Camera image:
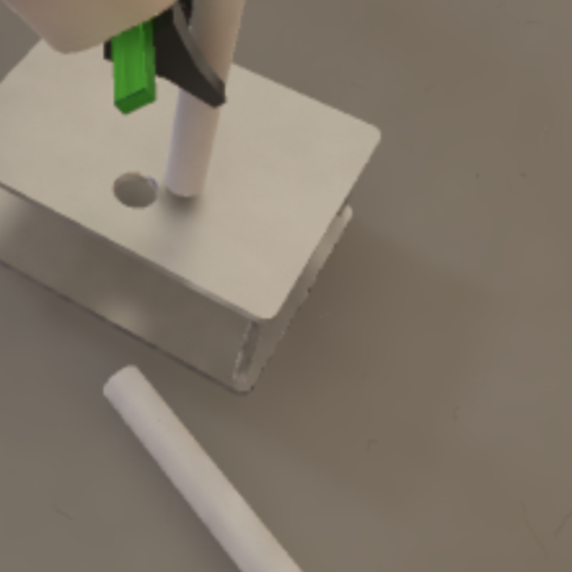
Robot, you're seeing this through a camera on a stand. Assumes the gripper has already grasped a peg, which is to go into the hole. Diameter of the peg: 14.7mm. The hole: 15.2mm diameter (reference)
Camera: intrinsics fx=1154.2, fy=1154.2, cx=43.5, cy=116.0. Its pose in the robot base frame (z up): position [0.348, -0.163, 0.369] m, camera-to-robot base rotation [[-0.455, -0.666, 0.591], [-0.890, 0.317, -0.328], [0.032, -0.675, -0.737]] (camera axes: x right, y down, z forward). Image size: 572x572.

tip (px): (184, 179)
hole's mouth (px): (136, 189)
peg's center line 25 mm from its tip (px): (193, 132)
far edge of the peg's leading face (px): (187, 164)
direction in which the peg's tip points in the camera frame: [-0.03, 0.68, 0.74]
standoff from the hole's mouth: 5.0 mm
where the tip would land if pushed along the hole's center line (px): (183, 188)
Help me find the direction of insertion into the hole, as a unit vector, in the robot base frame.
[0.00, 0.00, -1.00]
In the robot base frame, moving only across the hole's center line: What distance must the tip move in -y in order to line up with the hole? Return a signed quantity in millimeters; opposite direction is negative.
-15.4
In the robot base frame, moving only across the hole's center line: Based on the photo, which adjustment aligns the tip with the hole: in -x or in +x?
+x
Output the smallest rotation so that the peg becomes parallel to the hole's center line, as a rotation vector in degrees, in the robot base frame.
[0, 0, 0]
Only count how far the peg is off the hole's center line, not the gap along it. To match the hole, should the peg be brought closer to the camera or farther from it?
Closer
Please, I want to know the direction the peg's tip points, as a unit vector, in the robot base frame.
[0.00, 0.00, -1.00]
